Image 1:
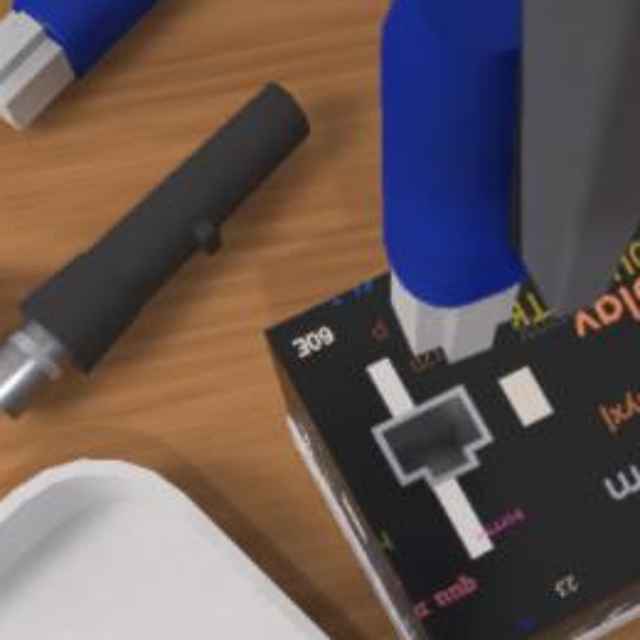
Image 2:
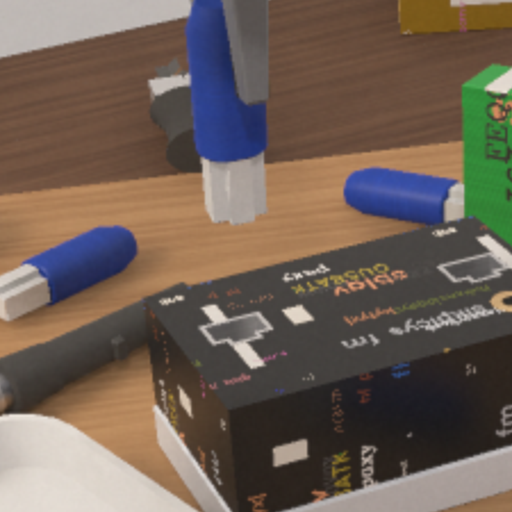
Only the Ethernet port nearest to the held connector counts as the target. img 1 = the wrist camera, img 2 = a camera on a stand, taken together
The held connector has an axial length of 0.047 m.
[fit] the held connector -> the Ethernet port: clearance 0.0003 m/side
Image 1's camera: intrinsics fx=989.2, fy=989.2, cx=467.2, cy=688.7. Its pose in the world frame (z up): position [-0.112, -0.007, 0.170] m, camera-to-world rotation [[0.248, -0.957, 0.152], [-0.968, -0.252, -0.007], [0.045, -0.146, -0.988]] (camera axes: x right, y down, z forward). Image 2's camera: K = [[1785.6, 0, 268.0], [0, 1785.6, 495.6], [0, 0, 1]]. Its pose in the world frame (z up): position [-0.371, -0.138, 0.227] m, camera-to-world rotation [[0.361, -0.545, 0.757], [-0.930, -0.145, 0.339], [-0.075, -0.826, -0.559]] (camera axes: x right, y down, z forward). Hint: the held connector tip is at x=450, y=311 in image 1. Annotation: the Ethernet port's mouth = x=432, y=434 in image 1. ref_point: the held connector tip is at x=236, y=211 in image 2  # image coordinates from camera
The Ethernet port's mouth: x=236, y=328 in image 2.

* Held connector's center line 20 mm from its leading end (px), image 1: x=464, y=213
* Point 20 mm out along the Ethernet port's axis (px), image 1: x=434, y=366
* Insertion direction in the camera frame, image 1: [-0.05, 0.15, 0.99]
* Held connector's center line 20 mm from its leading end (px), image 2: x=230, y=125
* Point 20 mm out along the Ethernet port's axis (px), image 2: x=228, y=245
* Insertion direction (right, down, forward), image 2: [0.07, 0.83, 0.56]
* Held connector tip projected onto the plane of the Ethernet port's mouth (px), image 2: x=246, y=320
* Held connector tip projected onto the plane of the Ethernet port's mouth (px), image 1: x=445, y=410
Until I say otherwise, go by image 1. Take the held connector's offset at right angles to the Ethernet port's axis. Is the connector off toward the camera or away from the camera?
away from the camera
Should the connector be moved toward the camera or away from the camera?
toward the camera
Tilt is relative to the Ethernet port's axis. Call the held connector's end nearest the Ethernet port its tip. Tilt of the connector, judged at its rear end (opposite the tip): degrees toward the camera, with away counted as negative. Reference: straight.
4°
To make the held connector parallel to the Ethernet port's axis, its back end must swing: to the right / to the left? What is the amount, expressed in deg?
2° left
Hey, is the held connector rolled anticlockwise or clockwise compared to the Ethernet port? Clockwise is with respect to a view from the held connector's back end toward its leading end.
Clockwise
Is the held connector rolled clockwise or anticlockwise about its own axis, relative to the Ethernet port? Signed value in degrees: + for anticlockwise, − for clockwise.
-5
